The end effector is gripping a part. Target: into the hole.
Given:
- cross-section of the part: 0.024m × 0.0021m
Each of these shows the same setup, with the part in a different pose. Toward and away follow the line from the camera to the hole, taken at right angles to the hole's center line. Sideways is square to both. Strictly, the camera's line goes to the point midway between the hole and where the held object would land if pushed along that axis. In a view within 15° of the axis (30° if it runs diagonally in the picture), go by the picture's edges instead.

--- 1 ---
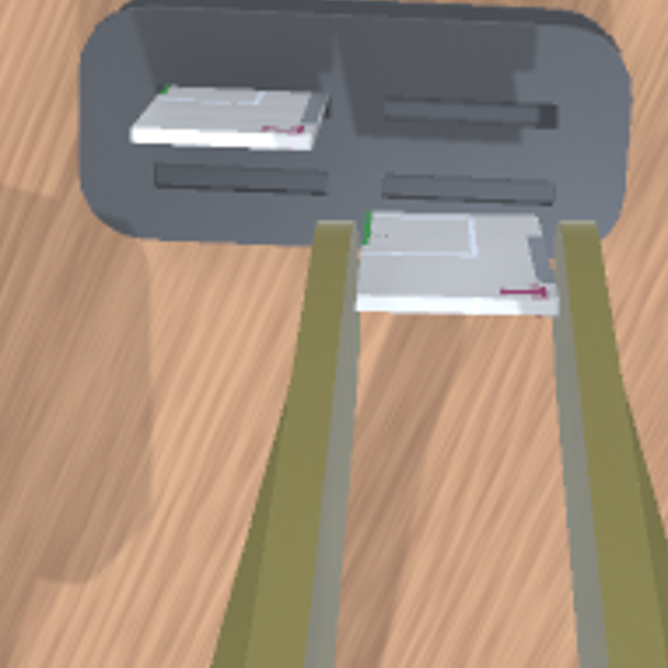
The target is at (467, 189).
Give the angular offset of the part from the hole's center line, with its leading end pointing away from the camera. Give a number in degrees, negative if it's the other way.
2
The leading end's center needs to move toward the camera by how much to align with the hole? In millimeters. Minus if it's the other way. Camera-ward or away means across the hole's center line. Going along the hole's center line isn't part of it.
0.4
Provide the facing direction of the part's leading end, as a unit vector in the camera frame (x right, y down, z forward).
[-0.03, -0.16, 0.99]
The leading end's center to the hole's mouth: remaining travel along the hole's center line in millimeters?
12.2 mm

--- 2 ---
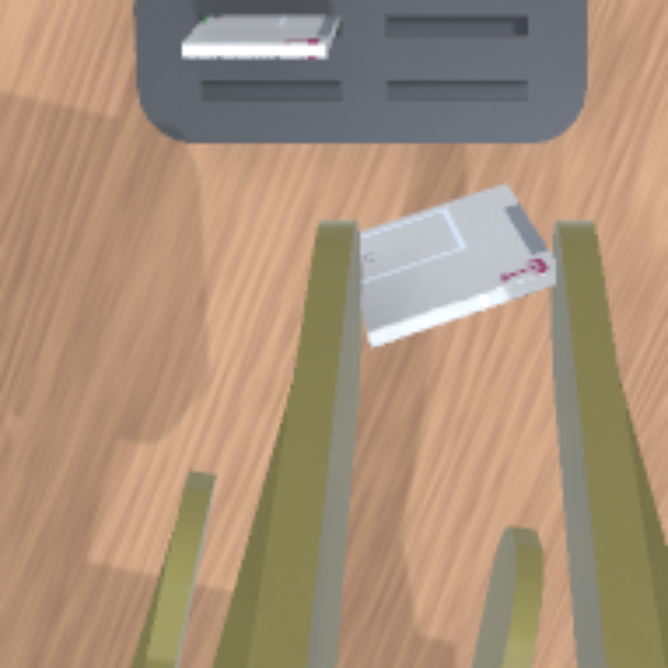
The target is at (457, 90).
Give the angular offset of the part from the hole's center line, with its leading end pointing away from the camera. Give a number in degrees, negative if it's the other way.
1
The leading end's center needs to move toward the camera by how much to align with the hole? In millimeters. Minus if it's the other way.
2.8
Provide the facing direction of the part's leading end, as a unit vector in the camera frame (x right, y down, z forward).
[-0.17, -0.19, 0.97]
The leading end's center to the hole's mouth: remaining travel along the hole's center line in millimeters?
Can't tell exactly from nearly end-on: roughly 40 to 66 mm. A side view would help.

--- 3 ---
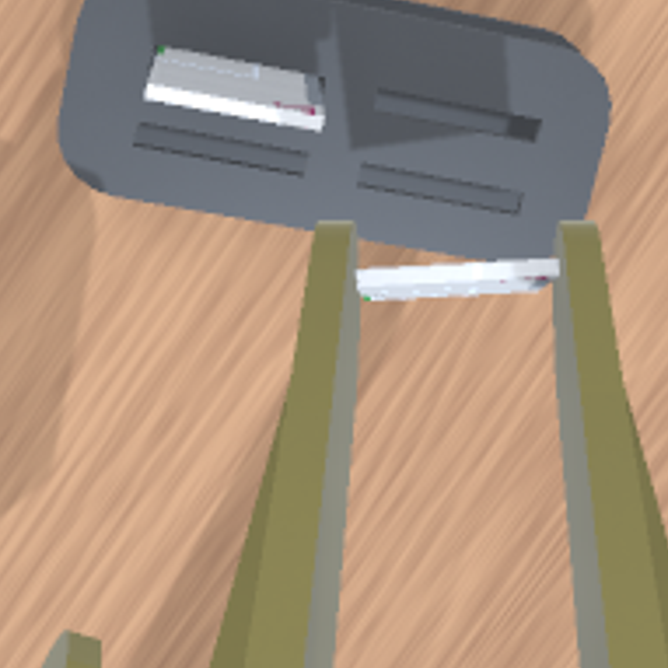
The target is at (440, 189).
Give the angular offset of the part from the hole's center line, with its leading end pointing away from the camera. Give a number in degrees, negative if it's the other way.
26
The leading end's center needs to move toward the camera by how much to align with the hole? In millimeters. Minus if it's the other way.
6.5
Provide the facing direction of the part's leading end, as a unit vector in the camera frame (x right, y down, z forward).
[-0.03, 0.25, 0.97]
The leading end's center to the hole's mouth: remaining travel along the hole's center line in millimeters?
21.2 mm

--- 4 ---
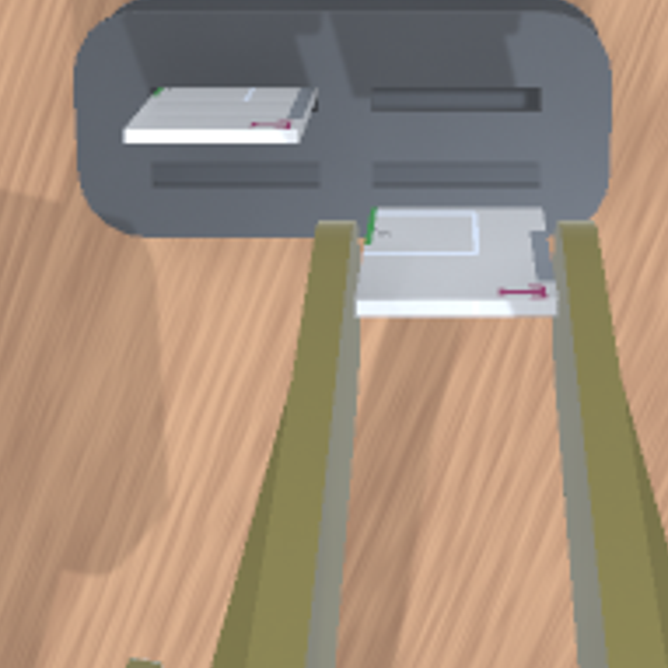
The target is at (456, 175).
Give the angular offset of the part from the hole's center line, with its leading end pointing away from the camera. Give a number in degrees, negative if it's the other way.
0
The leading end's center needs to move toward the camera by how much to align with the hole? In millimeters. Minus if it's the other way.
0.0
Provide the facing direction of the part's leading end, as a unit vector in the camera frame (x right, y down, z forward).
[0.00, -0.20, 0.98]
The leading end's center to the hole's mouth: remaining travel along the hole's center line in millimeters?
17.8 mm

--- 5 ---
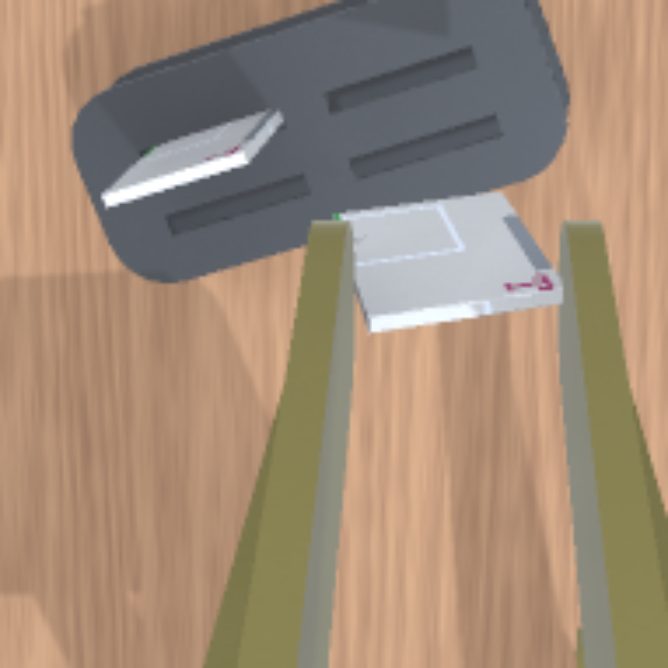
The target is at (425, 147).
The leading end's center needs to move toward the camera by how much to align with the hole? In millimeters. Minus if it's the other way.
-2.9
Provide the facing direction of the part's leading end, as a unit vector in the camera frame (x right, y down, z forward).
[-0.21, -0.24, 0.95]
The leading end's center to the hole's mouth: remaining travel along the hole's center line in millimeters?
31.2 mm

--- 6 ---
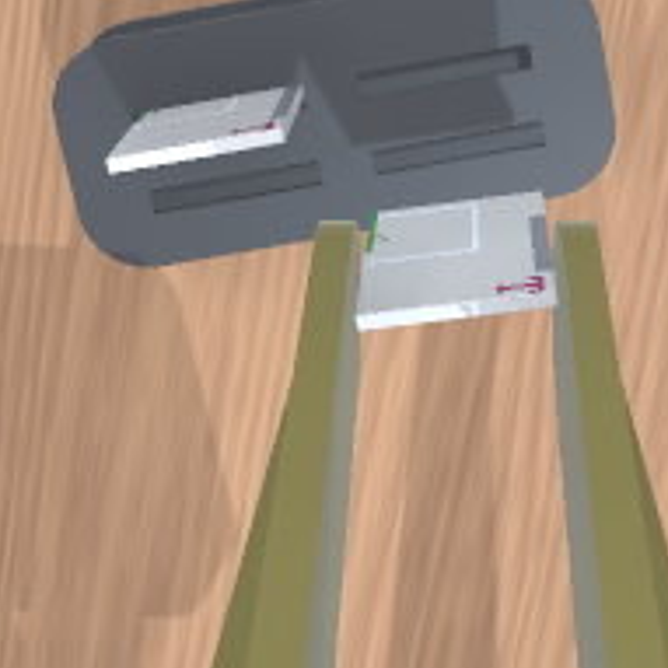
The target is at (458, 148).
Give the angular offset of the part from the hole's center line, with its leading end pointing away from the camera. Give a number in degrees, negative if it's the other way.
-3
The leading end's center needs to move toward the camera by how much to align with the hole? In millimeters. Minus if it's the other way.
5.1
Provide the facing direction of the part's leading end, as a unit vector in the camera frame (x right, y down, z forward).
[0.01, -0.24, 0.97]
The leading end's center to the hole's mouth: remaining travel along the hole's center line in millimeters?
11.9 mm

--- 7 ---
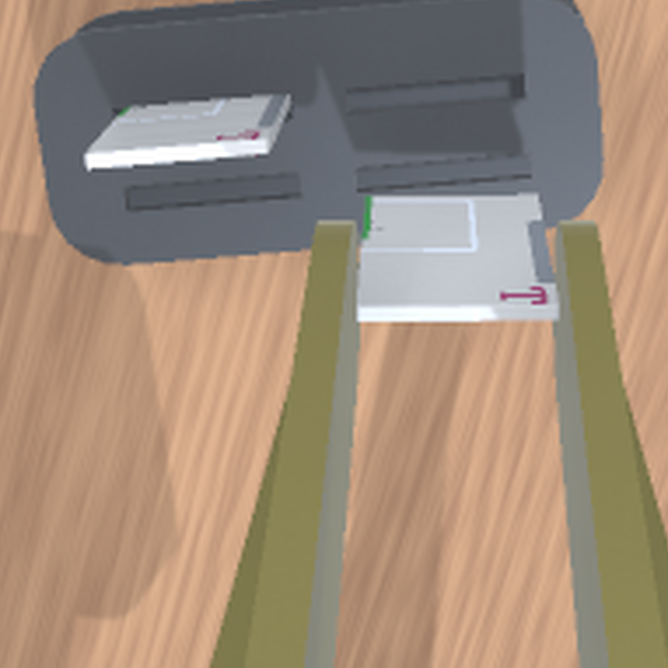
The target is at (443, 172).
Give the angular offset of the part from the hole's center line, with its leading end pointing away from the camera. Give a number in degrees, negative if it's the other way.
-5
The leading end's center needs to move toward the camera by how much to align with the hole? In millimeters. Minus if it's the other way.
1.6
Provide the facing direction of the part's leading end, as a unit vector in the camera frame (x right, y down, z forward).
[-0.02, -0.28, 0.96]
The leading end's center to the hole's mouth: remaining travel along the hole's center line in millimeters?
7.9 mm

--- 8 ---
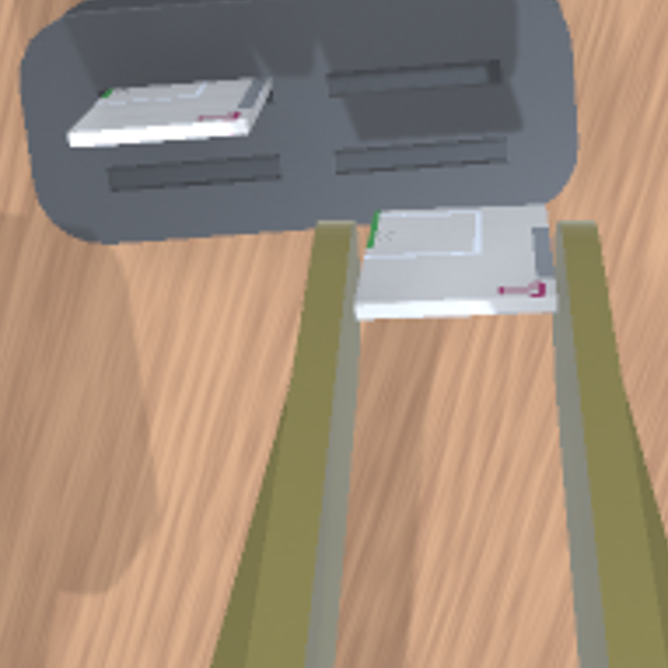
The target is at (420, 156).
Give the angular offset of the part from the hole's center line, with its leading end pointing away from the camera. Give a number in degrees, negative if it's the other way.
0
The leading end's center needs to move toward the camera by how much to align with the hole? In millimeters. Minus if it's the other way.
4.5
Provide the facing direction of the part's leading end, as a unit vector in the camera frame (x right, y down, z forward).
[0.02, -0.20, 0.98]
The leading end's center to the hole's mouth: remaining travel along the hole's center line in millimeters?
12.3 mm
